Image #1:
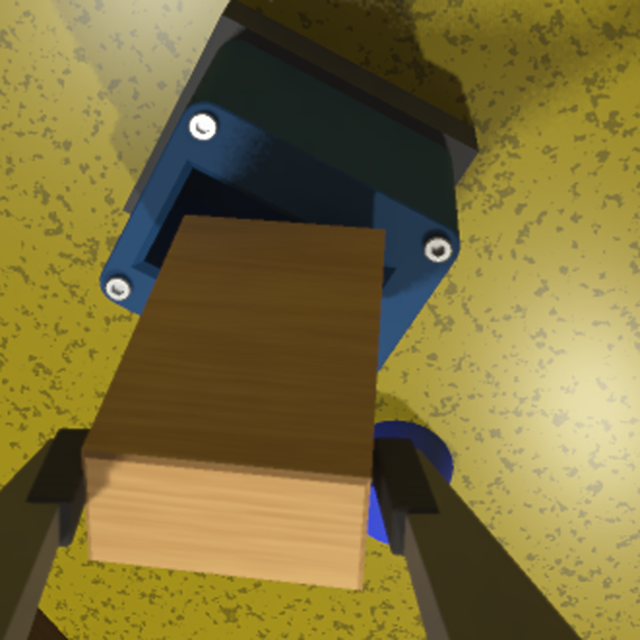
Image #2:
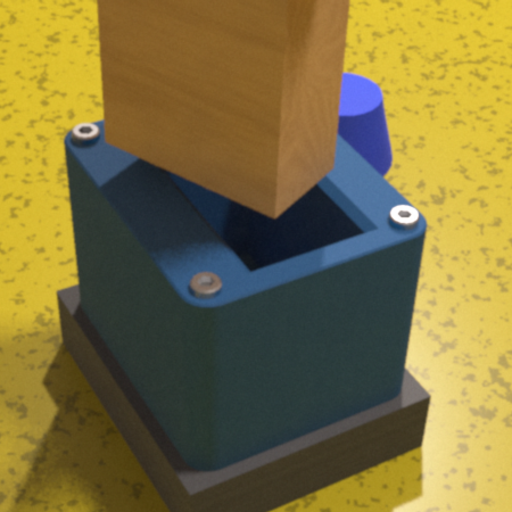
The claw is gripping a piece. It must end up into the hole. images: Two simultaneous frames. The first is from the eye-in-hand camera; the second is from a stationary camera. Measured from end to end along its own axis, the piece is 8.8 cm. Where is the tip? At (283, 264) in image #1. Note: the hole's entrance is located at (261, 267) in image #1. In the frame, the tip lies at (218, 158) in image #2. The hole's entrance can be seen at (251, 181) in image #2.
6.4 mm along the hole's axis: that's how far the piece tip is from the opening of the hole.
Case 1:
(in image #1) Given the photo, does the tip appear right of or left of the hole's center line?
right
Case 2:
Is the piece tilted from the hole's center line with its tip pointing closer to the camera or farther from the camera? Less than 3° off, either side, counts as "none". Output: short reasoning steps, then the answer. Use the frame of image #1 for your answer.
Tip at (283, 264)
50 mm back along its center line: (254, 388)
If it were straight, that would be at (256, 386)
The difference has a component of 3.0 px farther from the camera
At about 4.34 px/mm, that's 3.0 / 4.34 = 0.7 mm
Its tail end leans asin(0.7 / 50) = 1° that way, so its tip points closer to the camera
Answer: none
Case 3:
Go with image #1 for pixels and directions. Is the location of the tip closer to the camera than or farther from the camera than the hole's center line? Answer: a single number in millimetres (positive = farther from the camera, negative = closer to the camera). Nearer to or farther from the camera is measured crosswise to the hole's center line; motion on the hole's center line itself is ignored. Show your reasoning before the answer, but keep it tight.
Image #1: tip at (283, 264), hole at (261, 267)
Image #2: tip at (218, 158), hole at (251, 181)
Let g be the gap along the axis, d the offset away from image #1's camera, and s the offset to the right in image #1
s ≈ 4.8 mm
In image #1 it looks -1.9 mm out along the axis: 0.48 g + 0.88 d - 0.02 s = -1.9
In image #2 it looks 4.9 mm out along the axis: 0.81 g + 0.41 d + 0.41 s = 4.9
Solving: g = 6.4 mm, d = -5.6 mm
Answer: -5.6
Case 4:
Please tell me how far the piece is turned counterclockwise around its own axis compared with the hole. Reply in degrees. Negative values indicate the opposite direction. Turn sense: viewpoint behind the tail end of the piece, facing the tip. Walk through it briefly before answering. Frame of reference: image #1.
Across its tip, its midline runs from (189, 257) to (378, 272)
Matched to the hole, that would run from (198, 221) to (366, 307)
So it's rolled about 26° counterclockwise
Answer: 26
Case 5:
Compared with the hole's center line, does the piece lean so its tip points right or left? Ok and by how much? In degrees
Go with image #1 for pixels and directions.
0°
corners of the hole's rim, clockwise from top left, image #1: (191, 170), (385, 270), (327, 358), (141, 264)
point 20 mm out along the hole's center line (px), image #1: (250, 309)
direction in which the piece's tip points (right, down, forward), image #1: [0.14, -0.43, 0.89]
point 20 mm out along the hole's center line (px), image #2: (253, 105)
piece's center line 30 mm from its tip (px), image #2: (220, 36)
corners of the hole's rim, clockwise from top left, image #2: (144, 140), (251, 109), (366, 226), (250, 265)
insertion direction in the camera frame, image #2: [-0.03, 0.72, 0.69]
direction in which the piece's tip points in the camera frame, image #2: [-0.04, 0.73, 0.69]
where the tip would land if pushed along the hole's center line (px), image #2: (218, 181)
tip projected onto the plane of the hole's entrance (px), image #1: (286, 252)
